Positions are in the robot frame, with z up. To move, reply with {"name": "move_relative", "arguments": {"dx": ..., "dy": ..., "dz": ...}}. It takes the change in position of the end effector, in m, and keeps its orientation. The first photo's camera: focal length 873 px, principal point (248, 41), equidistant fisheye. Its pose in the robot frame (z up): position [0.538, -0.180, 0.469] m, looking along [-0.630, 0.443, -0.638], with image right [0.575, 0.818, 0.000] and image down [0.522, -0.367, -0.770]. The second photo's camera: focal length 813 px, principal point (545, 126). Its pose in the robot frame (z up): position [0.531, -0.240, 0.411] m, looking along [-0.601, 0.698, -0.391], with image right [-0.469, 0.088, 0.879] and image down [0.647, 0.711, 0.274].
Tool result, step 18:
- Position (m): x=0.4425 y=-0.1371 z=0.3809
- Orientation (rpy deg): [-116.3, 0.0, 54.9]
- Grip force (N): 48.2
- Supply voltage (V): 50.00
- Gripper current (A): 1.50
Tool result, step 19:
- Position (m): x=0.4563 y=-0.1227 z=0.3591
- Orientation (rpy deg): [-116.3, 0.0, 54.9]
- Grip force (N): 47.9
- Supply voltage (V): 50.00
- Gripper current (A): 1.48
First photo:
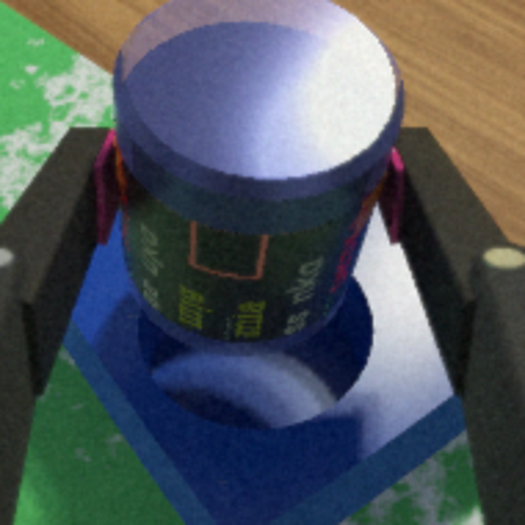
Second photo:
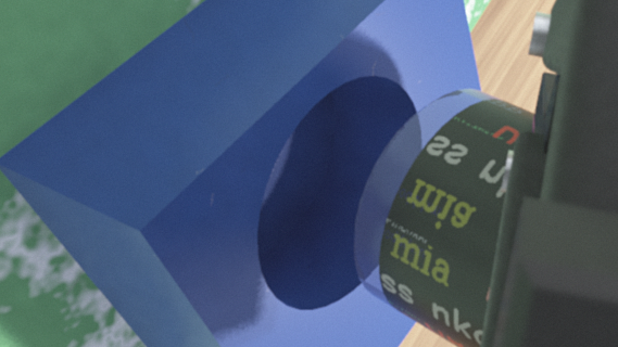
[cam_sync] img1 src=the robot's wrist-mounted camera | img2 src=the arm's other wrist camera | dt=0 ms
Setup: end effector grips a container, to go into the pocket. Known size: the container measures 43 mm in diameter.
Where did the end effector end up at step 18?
x=0.4425 y=-0.1371 z=0.3809
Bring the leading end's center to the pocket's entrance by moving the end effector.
{"name": "move_relative", "arguments": {"dx": 0.0070, "dy": -0.0007, "dz": -0.0134}}
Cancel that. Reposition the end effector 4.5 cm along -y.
{"name": "move_relative", "arguments": {"dx": 0.0000, "dy": -0.0450, "dz": 0.0000}}
